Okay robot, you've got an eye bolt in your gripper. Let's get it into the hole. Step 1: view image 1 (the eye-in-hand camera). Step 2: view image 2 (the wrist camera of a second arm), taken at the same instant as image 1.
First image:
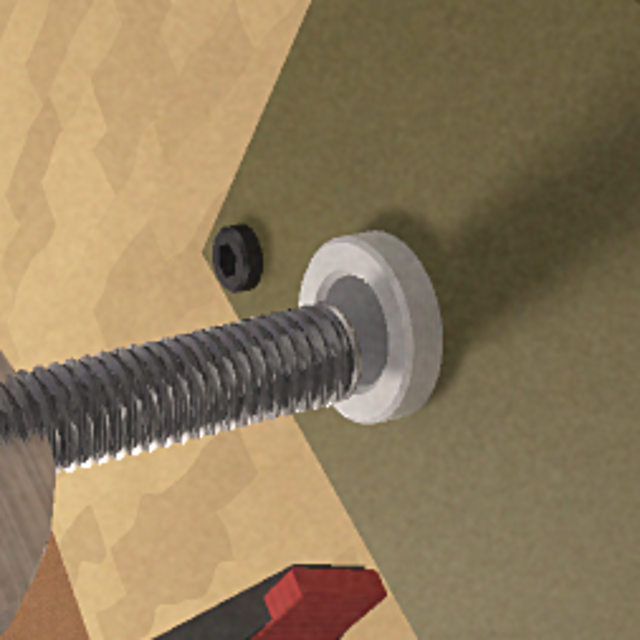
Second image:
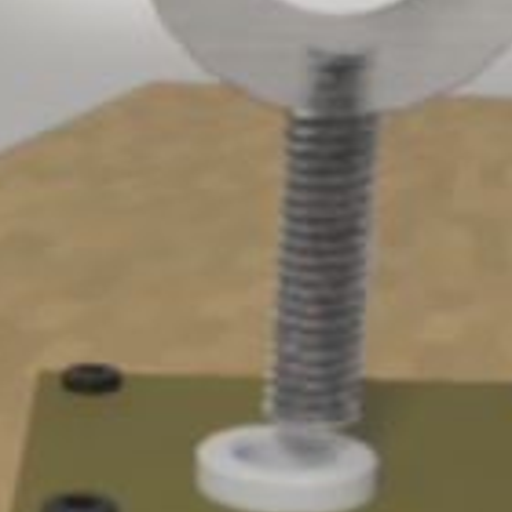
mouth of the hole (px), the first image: [349, 332]
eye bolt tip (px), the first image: [332, 351]
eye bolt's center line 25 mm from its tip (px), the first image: [31, 424]
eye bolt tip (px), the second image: [310, 415]
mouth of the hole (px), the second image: [287, 450]
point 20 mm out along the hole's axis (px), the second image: [299, 212]
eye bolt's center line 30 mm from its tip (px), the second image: [336, 50]
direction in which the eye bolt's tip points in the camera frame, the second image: [-0.03, 0.95, 0.30]
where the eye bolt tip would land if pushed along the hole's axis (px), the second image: [308, 448]
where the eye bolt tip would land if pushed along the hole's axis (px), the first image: [364, 344]
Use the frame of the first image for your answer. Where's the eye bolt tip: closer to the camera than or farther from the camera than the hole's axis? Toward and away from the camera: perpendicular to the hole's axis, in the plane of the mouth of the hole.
closer
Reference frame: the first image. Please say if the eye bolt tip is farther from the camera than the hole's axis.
no
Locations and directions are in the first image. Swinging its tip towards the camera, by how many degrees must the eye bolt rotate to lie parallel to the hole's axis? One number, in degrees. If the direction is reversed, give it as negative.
-1
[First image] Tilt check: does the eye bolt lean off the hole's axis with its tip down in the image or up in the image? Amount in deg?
up, 1 degree
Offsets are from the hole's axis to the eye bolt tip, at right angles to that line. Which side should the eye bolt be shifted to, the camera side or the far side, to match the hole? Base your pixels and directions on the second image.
The camera side, 1 mm.
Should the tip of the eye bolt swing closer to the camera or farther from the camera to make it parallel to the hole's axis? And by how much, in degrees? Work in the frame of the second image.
closer, 1 degree
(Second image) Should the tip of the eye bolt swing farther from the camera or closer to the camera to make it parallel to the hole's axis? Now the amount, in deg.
closer, 1 degree
